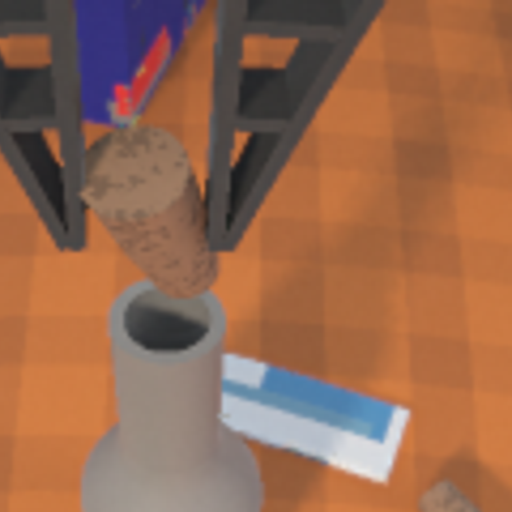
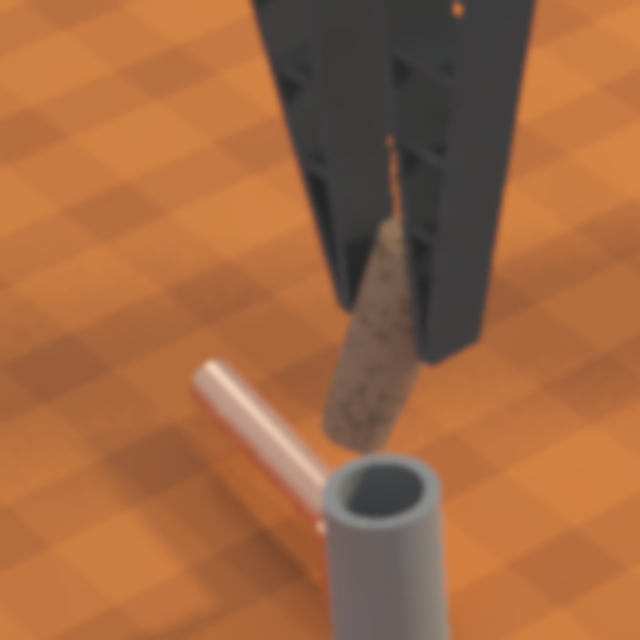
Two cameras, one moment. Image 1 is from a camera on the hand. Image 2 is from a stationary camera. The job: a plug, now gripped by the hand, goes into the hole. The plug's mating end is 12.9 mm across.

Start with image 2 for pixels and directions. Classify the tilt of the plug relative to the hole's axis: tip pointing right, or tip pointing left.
left
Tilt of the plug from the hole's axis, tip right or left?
left
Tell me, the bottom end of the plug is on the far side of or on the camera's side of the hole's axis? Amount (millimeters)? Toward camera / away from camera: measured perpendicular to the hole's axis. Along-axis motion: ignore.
1 mm to the far side
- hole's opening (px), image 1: (167, 319)
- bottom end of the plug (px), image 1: (184, 267)
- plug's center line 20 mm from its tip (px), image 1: (158, 217)
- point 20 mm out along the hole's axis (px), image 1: (164, 239)
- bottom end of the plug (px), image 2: (354, 432)
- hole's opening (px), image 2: (380, 490)
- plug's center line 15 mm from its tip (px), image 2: (383, 353)
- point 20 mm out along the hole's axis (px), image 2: (373, 386)
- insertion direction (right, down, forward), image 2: [0.00, 0.86, 0.51]
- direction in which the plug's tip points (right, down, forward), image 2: [-0.35, 0.85, 0.40]
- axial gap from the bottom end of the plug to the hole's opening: 11 mm
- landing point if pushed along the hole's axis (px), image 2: (358, 488)
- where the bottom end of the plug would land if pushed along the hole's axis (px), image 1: (184, 308)
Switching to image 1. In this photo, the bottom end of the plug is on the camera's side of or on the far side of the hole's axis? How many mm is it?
2 mm to the far side
